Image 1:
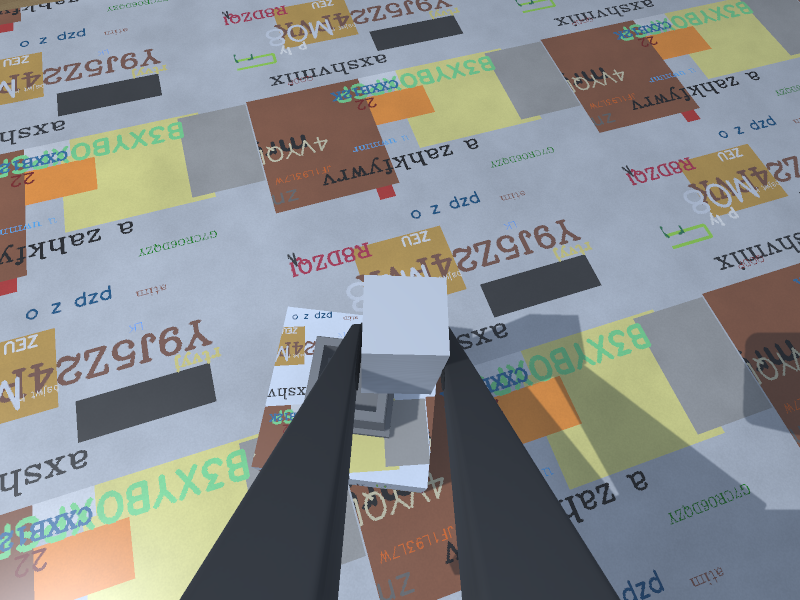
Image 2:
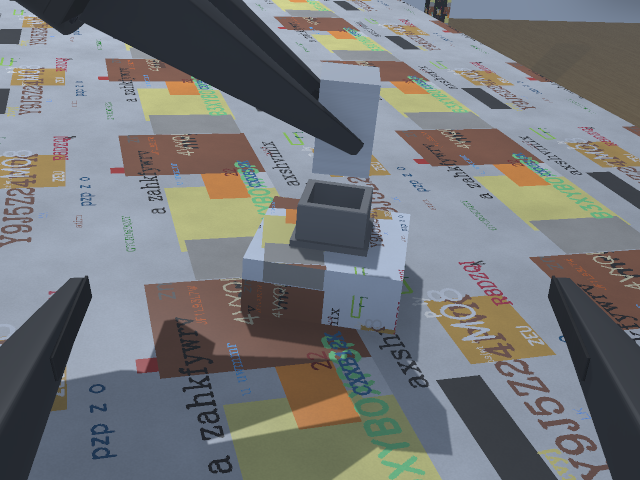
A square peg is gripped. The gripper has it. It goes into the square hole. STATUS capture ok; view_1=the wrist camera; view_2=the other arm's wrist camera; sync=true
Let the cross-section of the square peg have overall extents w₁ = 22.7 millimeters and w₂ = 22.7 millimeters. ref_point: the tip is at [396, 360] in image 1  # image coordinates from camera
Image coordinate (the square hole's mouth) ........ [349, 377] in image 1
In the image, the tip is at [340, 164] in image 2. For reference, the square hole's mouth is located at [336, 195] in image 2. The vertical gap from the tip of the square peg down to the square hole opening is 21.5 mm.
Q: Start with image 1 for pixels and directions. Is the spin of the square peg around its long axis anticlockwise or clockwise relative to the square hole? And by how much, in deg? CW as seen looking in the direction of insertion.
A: anticlockwise, 7°

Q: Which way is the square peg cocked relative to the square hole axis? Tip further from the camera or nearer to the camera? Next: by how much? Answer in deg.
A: 0°

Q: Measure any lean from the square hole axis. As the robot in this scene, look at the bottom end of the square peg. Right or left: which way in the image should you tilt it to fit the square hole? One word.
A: right

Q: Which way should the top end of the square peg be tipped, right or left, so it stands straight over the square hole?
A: It should be tipped left.

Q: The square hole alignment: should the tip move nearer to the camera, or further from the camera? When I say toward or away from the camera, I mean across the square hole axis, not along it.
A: further

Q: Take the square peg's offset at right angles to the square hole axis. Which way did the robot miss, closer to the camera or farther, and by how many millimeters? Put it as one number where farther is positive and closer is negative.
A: -1.9 mm
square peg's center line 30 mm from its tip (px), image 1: [403, 326]
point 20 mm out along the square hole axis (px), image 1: [345, 360]
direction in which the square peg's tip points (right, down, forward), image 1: [-0.07, 0.43, 0.90]
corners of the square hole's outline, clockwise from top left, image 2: [315, 182], [365, 188], [360, 209], [306, 202]
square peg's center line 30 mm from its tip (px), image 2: [348, 94]
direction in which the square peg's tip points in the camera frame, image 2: [-0.09, 0.87, 0.49]
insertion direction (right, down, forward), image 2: [-0.08, 0.89, 0.45]
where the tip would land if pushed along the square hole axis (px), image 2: [335, 211]
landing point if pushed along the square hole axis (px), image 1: [395, 378]

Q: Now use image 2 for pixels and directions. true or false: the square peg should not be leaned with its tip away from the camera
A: true
